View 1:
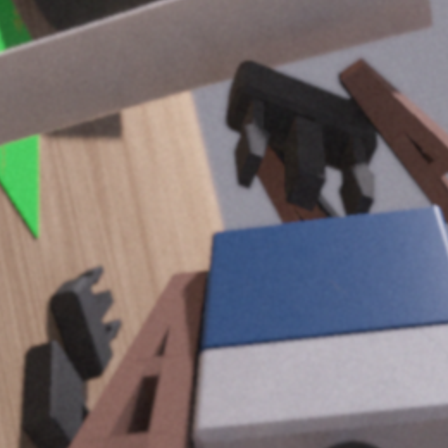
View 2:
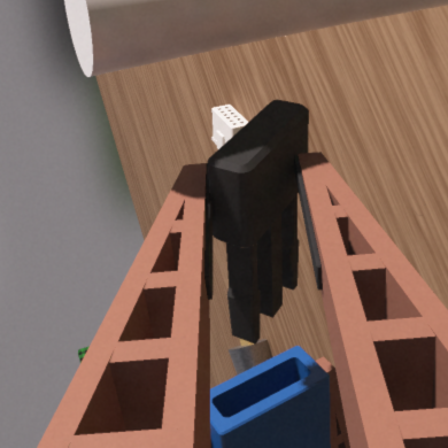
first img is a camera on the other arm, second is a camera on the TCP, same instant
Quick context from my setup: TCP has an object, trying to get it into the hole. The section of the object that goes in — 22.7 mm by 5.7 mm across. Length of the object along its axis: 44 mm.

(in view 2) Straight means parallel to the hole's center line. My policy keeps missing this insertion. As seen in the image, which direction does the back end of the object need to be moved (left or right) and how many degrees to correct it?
Left, 2 degrees

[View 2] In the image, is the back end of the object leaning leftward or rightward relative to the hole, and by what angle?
Rightward, 2°

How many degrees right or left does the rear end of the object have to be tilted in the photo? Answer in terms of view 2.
2° left.

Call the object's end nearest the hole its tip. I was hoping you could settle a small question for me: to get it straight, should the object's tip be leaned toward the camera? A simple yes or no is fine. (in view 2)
Yes

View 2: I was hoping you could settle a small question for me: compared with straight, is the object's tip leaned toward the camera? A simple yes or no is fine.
No

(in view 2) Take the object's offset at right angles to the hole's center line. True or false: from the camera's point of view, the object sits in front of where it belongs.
False

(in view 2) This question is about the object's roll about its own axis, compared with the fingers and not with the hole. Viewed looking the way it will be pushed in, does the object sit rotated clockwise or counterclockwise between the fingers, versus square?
clockwise

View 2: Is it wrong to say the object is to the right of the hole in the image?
No

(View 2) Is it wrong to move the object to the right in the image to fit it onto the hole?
Yes

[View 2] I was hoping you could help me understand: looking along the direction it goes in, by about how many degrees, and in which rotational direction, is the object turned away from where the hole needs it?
29° counterclockwise
